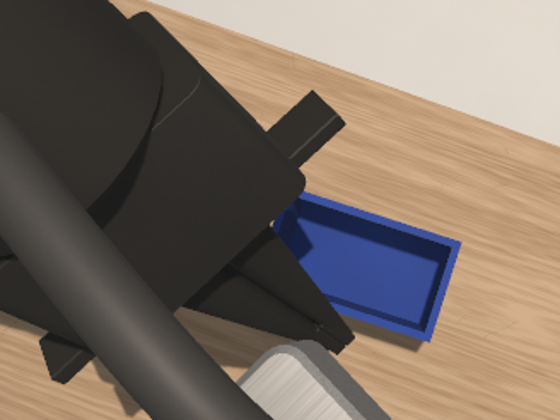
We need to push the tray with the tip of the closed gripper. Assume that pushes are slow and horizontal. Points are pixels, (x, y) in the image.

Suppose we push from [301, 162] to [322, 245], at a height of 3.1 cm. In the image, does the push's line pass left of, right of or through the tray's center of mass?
Left of it

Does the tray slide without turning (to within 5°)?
No.
